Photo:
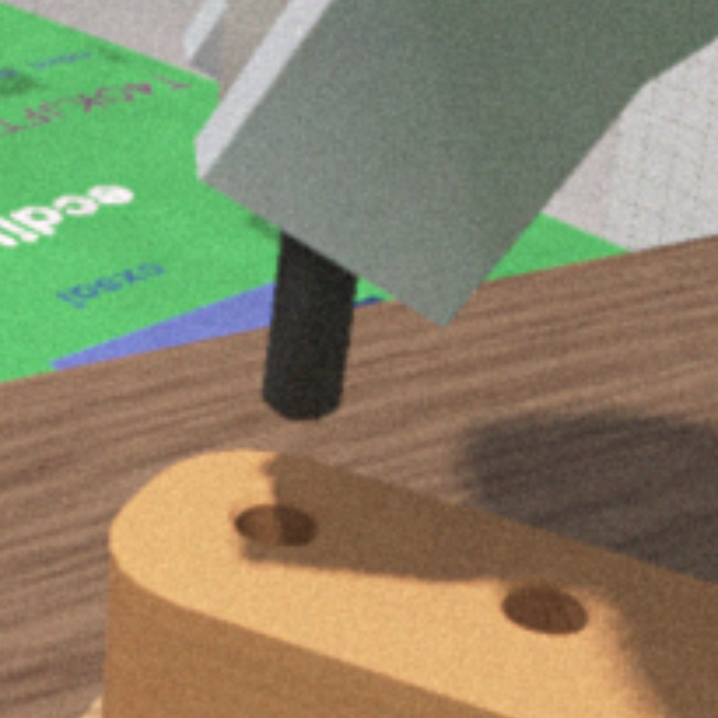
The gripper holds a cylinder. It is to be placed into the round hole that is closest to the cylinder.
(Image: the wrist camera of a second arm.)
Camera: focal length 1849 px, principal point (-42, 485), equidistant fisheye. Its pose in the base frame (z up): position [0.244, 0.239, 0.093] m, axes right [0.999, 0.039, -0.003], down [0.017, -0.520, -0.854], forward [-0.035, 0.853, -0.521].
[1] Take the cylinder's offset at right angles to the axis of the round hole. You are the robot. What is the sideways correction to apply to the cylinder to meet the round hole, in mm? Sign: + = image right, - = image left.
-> -1.0 mm
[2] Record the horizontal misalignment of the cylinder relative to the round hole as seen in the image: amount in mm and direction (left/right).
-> 1.0 mm right
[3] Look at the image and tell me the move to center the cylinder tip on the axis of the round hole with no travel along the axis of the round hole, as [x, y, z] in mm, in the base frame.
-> [-1.4, -2.5, 0.0]
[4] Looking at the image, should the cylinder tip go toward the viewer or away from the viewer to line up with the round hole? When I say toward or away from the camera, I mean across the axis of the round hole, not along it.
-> toward
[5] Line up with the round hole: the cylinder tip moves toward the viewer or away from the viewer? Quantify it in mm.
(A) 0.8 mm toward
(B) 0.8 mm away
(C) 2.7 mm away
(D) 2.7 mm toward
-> D
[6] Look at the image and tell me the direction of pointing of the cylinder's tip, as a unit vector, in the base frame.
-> [-0.03, 0.00, -1.00]
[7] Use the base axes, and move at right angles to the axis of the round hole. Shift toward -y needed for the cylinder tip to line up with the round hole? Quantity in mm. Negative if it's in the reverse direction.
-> 2.5
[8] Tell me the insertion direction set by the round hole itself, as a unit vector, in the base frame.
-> [0.00, 0.00, -1.00]
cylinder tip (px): (299, 409)
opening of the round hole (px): (277, 518)
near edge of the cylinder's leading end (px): (298, 422)
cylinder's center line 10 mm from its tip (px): (312, 310)
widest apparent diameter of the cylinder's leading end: 52 px
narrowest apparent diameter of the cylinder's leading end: 25 px
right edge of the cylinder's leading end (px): (325, 413)
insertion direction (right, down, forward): [0.00, 0.85, 0.52]
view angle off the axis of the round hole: 58°
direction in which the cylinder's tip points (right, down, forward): [-0.03, 0.85, 0.52]
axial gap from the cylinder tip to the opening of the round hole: 10.1 mm
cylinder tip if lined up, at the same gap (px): (287, 423)
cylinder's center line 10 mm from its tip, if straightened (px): (309, 310)
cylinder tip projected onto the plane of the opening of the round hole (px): (289, 504)
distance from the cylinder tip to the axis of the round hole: 2.9 mm
